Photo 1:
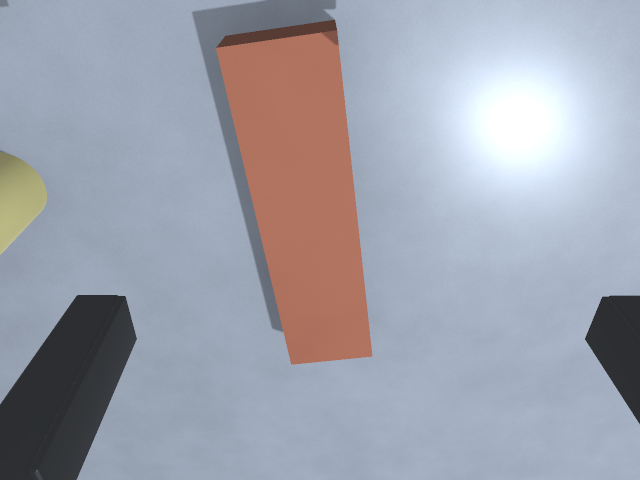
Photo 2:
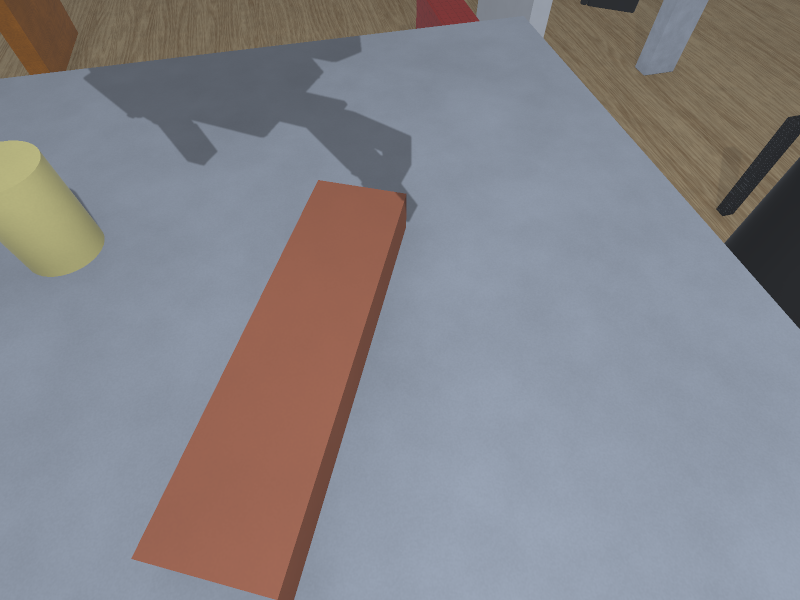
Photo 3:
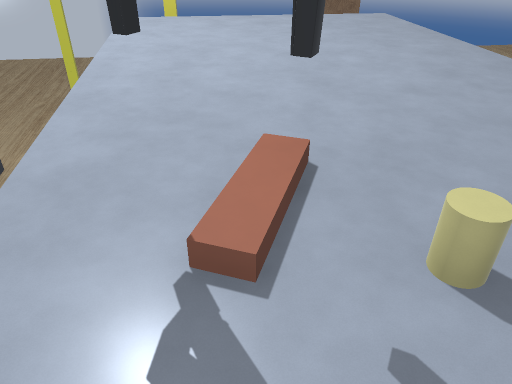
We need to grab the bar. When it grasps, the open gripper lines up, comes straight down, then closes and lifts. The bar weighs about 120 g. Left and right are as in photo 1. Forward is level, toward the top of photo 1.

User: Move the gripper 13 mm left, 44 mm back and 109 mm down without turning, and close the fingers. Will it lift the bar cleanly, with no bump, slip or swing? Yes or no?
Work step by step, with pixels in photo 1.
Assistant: Open fingertips: [202, 225] and [416, 226]
Their height above the table: 11 mm
Way in: clear.
The fingers overlap it by 10 mm from their tips.
Width at the pads: 42 mm
Once gripped, the pads press on it about 10° from head-on.
Weight: about 120 g
Center of mass: [309, 219], 3 mm horizontally from the middle of where it's gripped
The pads can hold that.
Answer: Yes

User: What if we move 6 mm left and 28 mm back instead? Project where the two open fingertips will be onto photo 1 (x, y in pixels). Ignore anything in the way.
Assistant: [129, 409] and [529, 408]
